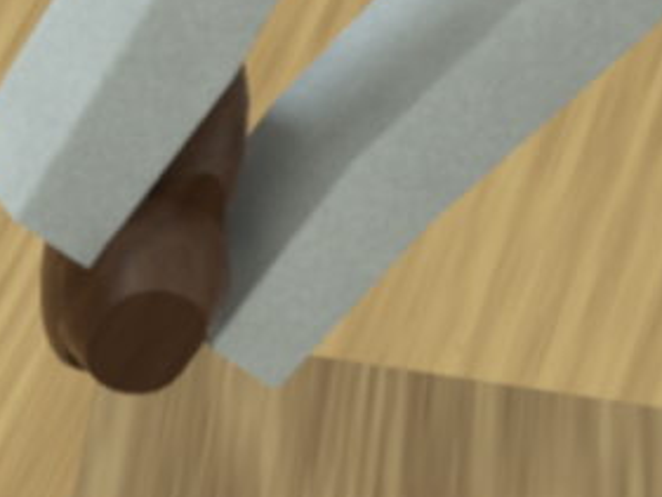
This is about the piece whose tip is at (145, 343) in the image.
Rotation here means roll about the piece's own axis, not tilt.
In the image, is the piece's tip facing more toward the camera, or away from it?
Toward

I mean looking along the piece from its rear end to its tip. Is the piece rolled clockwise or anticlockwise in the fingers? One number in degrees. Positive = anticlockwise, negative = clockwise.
-14
